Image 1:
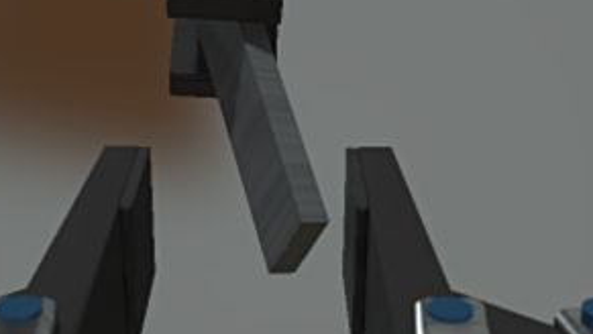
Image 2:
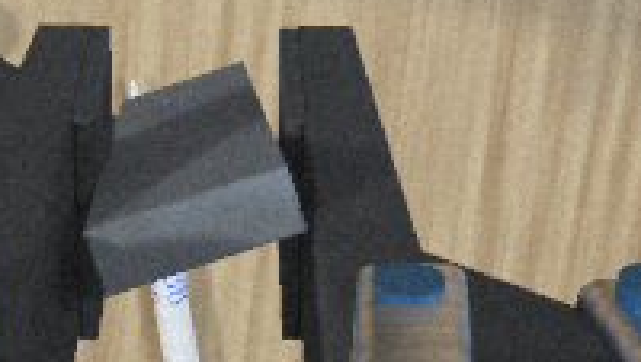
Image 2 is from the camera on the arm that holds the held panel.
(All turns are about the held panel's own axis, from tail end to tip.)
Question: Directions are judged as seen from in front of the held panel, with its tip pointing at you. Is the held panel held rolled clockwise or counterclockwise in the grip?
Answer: Clockwise

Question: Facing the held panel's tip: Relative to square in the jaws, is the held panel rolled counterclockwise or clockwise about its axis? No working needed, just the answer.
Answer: Clockwise

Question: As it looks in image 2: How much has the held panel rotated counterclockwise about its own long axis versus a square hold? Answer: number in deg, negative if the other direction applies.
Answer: 18
